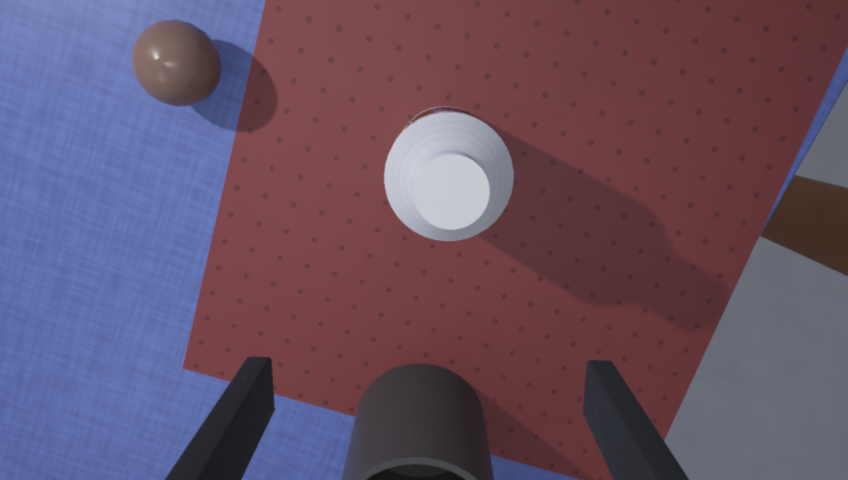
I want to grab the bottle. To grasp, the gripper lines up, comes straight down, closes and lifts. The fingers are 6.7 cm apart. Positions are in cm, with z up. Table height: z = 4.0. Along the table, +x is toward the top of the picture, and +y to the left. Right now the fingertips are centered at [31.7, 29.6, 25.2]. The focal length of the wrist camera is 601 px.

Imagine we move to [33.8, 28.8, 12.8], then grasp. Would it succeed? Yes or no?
Yes

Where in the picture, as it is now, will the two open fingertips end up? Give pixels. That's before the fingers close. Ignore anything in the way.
[366, 191] and [530, 192]

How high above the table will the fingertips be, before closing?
8.8 cm

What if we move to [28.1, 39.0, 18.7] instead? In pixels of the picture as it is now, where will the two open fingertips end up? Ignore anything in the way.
[51, 386] and [249, 388]

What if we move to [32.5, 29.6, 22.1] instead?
[302, 298] and [556, 301]

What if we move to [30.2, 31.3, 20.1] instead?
[262, 349] and [481, 351]

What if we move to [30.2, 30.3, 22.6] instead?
[277, 389] and [530, 392]

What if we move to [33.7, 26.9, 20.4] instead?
[405, 241] and [640, 243]
